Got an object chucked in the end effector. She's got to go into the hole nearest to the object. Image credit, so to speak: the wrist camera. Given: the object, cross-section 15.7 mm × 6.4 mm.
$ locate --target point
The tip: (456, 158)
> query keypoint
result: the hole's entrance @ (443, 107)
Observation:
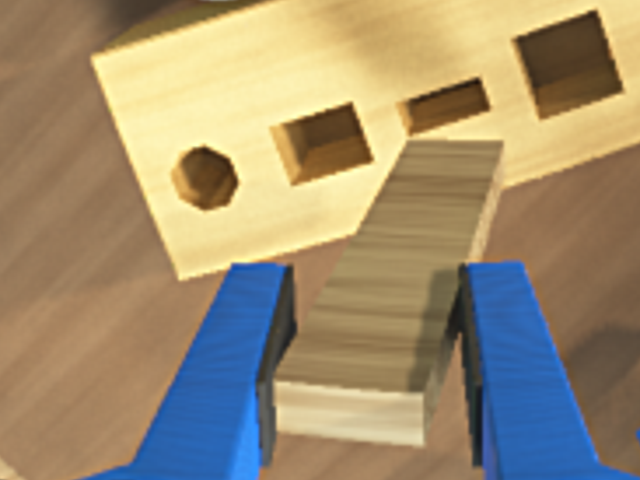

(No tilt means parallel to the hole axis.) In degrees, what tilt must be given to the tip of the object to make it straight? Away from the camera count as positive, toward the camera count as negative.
+3°
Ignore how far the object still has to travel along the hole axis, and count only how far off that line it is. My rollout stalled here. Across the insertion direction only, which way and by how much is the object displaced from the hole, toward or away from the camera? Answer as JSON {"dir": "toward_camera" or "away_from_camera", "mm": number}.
{"dir": "away_from_camera", "mm": 2.7}
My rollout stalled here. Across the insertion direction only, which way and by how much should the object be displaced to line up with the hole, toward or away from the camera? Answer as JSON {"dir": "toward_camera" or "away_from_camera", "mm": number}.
{"dir": "toward_camera", "mm": 2.7}
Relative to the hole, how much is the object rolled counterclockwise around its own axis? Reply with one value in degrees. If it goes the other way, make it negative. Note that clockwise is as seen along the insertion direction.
-19
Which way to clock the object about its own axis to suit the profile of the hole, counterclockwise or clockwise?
counterclockwise
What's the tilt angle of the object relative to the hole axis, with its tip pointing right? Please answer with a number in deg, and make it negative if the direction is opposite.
7
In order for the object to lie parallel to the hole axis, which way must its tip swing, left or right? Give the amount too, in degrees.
left, 7°
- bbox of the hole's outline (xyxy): [394, 75, 492, 137]
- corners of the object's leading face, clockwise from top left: (408, 137), (504, 141), (504, 178), (408, 174)
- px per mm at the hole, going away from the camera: 5.3
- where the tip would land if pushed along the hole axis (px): (458, 122)
